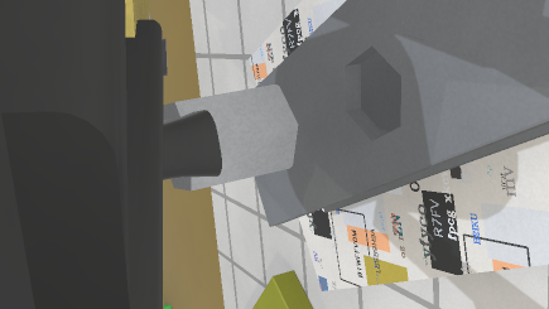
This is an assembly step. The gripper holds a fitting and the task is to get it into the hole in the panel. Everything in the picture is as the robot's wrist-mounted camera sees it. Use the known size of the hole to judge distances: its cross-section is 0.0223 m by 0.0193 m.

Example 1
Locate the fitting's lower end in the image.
[274, 126]
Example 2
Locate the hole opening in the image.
[371, 94]
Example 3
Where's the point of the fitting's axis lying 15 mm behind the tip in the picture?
[215, 138]
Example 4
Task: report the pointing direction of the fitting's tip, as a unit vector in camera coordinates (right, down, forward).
[0.93, -0.19, 0.30]
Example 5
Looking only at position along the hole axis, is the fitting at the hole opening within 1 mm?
no
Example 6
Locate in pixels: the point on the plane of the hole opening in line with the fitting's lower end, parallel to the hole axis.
[354, 110]
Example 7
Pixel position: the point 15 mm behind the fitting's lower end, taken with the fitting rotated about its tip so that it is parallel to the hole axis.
[215, 138]
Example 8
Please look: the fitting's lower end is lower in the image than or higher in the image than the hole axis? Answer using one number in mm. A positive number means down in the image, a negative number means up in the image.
2.9
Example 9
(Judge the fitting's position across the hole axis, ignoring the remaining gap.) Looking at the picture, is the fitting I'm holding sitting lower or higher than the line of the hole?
lower
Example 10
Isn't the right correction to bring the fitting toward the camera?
Yes
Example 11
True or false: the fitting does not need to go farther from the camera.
True
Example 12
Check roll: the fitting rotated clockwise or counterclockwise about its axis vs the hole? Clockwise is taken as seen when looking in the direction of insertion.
clockwise
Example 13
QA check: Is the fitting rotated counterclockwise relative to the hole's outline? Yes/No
No
